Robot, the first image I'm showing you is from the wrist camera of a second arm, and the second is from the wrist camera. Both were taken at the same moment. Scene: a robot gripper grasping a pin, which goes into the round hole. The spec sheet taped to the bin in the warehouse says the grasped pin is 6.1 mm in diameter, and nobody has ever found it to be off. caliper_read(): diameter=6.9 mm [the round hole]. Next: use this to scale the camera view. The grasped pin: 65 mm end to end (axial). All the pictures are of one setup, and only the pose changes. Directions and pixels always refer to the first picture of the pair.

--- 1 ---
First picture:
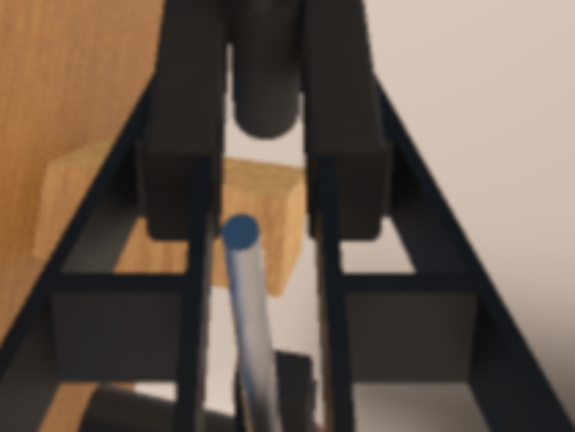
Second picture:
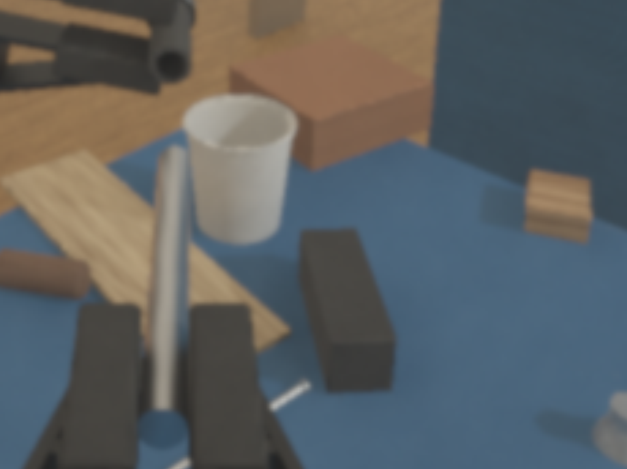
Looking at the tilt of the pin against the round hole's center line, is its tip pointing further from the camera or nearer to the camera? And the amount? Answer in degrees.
2.2° further
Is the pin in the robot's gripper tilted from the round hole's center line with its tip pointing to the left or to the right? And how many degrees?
2.8° left
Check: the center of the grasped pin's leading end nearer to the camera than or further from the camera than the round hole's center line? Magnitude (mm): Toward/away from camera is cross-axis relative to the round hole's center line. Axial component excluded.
2 mm further
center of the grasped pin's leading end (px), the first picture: [240, 231]
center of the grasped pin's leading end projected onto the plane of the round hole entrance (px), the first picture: [234, 102]

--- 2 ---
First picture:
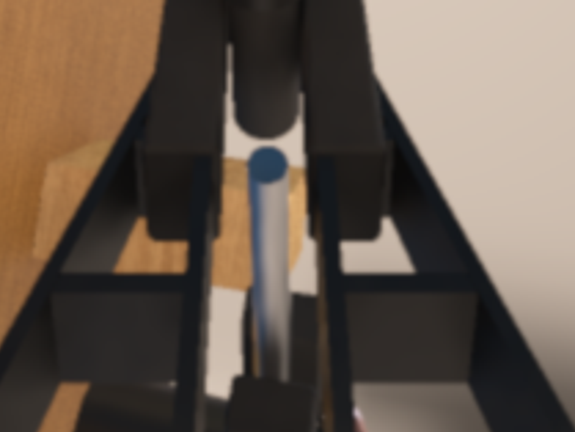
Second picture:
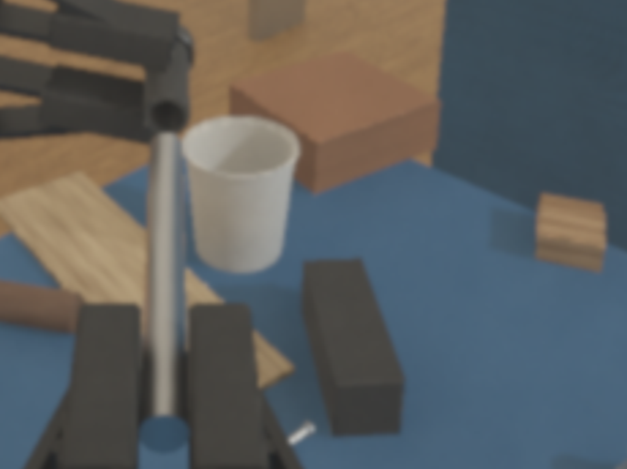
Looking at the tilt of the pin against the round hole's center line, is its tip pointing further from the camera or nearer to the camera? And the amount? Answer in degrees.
0.0°
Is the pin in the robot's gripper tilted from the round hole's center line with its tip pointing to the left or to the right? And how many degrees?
0.0°
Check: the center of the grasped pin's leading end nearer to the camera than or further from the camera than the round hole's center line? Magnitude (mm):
0 mm
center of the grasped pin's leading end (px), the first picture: [267, 164]
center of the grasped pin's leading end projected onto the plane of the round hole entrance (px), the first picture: [266, 112]

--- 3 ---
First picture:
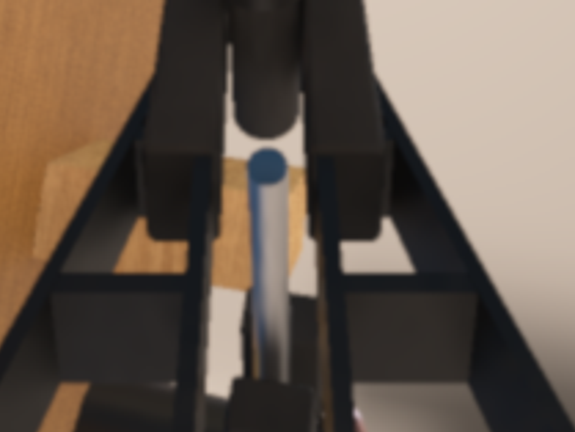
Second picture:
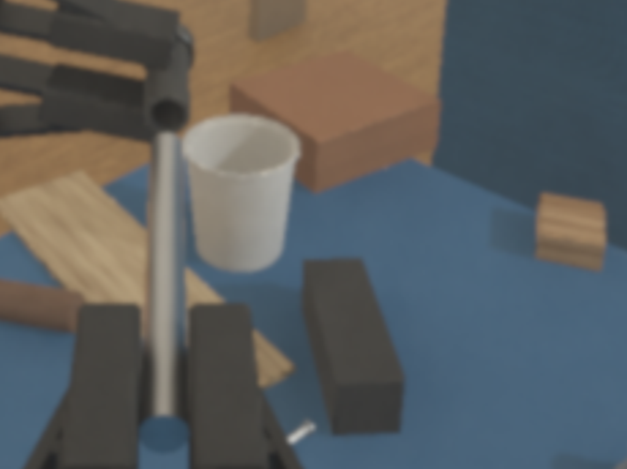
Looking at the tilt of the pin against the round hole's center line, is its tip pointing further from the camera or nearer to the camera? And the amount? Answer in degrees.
0.0°
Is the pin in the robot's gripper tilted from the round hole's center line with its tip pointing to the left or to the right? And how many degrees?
0.0°
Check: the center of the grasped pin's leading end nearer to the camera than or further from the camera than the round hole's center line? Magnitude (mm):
0 mm
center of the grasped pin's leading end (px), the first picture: [267, 166]
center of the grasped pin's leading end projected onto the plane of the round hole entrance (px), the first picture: [266, 111]

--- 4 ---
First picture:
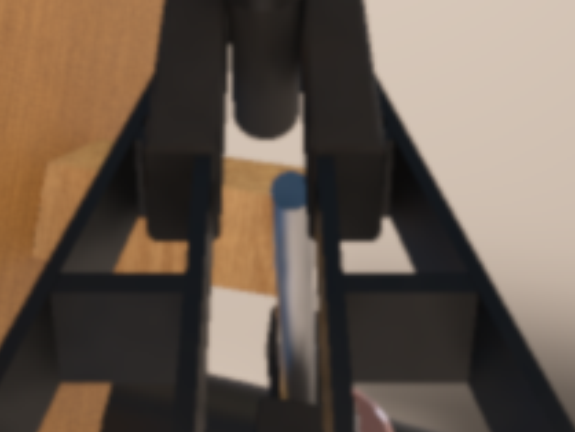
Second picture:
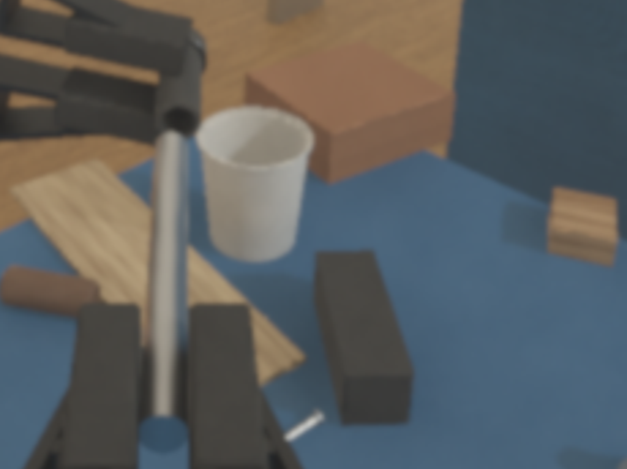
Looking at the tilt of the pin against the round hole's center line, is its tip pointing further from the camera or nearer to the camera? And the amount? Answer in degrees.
0.2° nearer
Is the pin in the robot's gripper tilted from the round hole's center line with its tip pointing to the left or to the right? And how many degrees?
1.2° left
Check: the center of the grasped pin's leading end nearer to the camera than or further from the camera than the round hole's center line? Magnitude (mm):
2 mm nearer
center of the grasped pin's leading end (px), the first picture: [291, 190]
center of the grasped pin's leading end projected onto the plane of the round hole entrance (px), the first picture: [290, 122]

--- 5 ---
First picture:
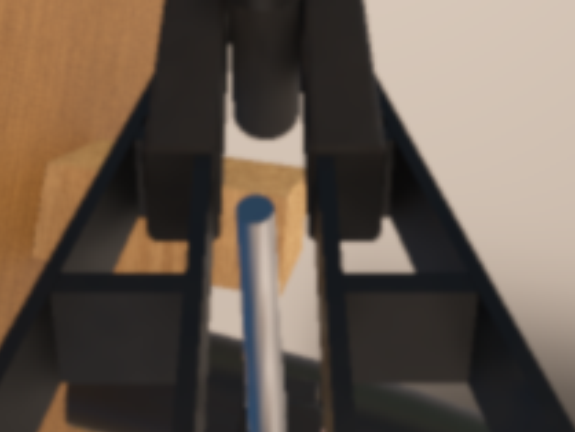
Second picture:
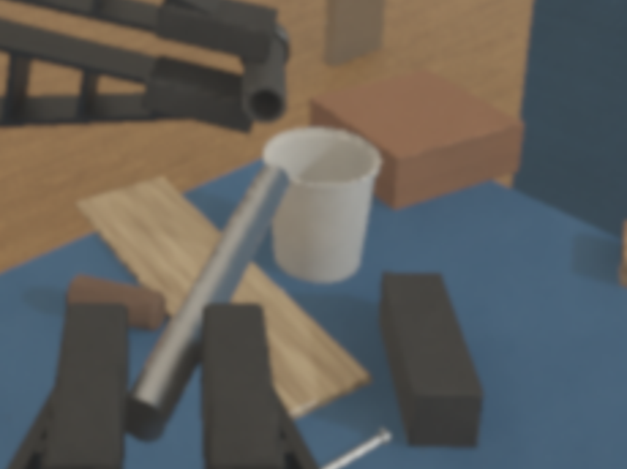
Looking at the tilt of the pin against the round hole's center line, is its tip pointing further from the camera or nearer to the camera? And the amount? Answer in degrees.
15.8° further
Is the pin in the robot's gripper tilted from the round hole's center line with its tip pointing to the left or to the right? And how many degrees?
1.2° left
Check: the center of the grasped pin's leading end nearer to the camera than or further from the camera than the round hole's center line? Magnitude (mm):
2 mm further
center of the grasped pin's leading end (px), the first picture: [255, 208]
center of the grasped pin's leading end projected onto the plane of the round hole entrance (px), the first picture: [251, 100]

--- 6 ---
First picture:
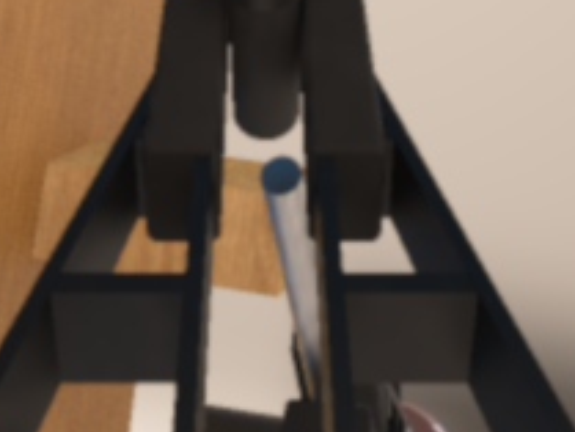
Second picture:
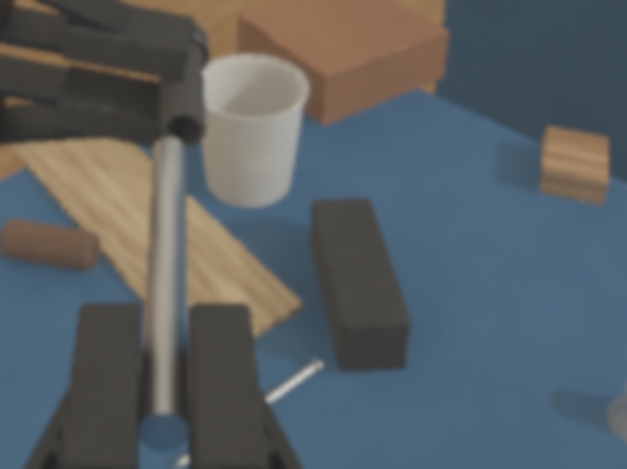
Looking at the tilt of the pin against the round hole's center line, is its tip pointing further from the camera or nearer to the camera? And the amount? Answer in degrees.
1.8° further
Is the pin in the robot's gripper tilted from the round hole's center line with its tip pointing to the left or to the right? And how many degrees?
7.7° left
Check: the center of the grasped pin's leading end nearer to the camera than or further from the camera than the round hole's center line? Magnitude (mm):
3 mm nearer
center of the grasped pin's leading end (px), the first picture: [281, 175]
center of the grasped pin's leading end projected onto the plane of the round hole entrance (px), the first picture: [280, 130]
